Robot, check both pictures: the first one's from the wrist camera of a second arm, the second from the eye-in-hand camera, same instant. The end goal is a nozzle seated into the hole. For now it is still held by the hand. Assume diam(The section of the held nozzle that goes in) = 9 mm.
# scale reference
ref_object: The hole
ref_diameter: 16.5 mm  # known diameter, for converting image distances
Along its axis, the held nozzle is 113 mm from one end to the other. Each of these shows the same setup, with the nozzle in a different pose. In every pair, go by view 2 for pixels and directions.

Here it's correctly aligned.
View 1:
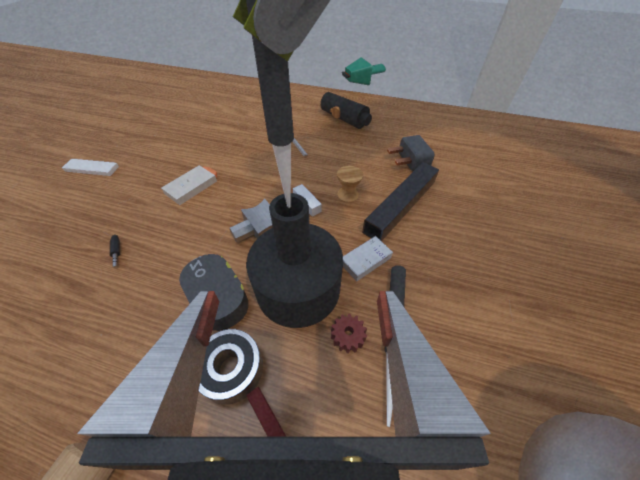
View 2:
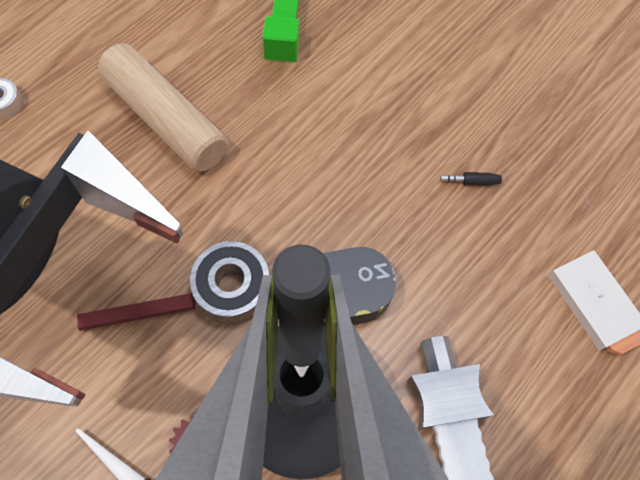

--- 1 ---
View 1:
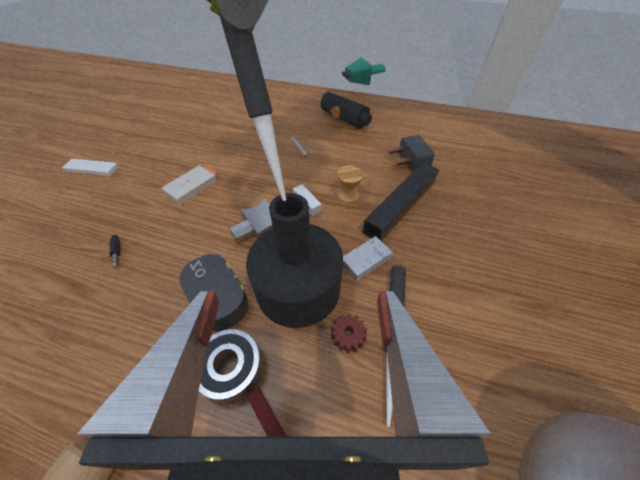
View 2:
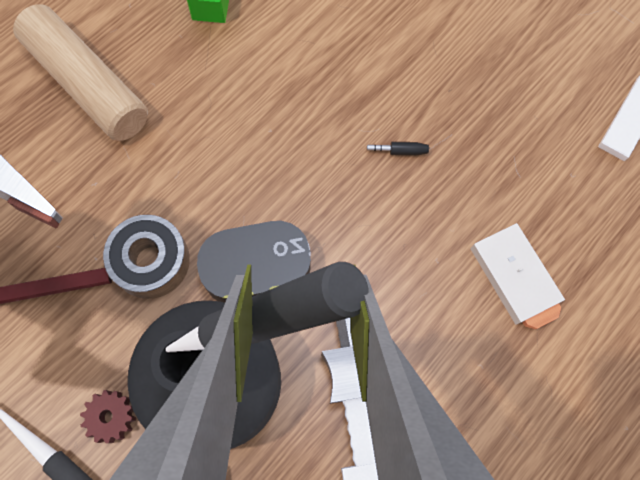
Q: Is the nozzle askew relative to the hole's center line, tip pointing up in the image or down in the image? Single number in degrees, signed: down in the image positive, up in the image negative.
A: -0.3
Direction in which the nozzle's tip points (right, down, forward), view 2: [-0.51, 0.26, 0.82]

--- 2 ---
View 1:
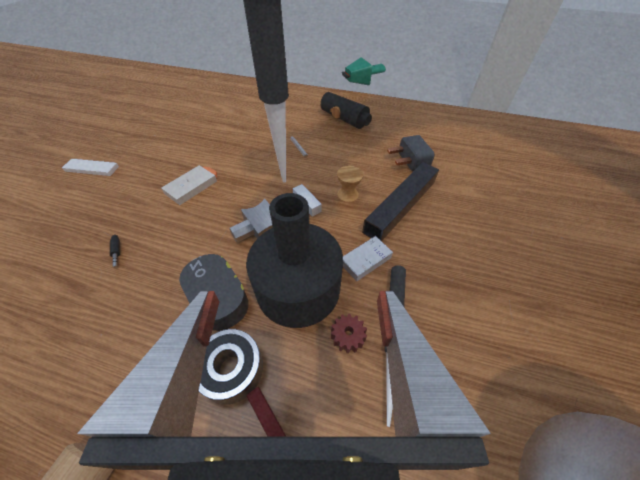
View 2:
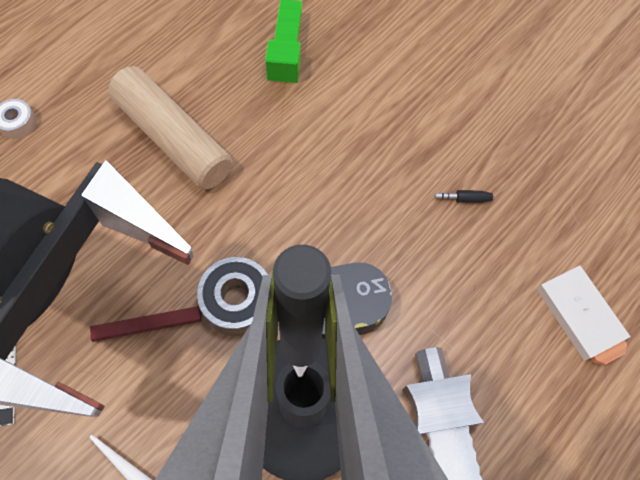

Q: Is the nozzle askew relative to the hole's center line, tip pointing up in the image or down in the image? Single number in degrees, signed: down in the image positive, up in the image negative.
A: 0.0
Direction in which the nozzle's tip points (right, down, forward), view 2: [-0.01, 0.39, 0.92]

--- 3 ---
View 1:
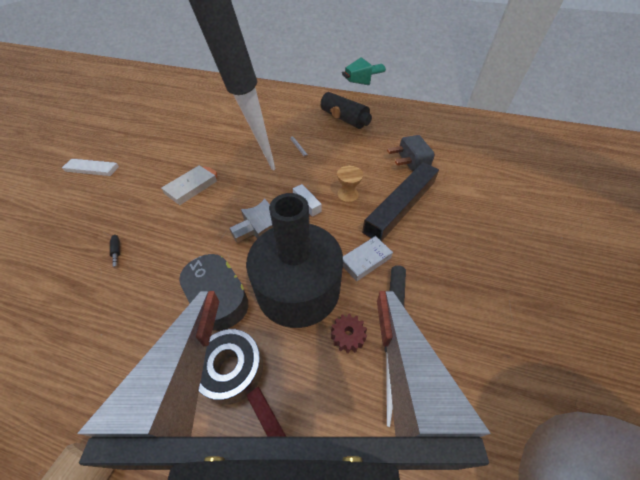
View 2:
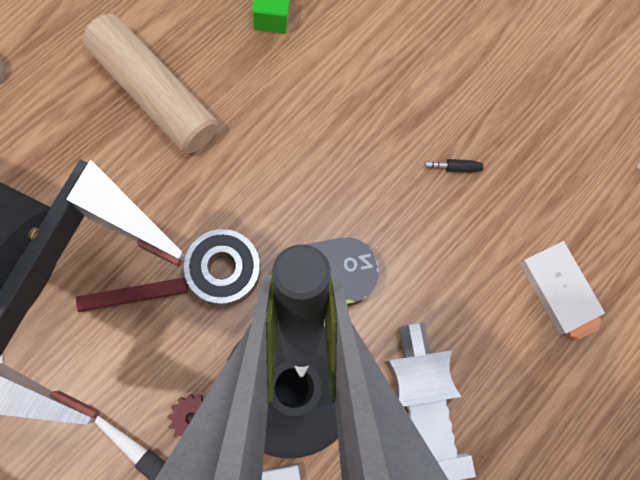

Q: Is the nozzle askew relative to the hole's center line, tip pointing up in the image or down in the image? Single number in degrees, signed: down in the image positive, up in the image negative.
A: 10.0
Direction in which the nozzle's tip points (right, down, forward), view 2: [0.00, 0.39, 0.92]

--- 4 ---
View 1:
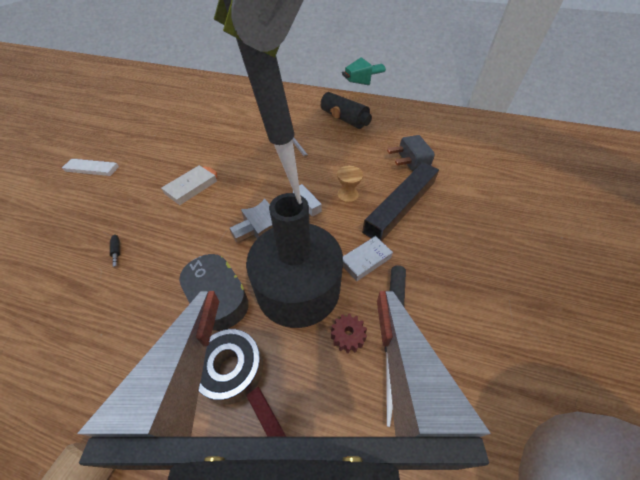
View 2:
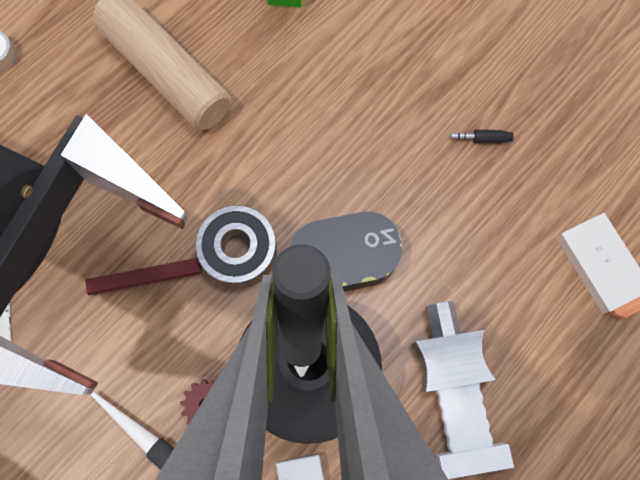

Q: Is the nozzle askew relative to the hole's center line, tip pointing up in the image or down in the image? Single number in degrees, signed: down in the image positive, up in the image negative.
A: 8.1
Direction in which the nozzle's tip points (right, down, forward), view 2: [0.00, 0.39, 0.92]
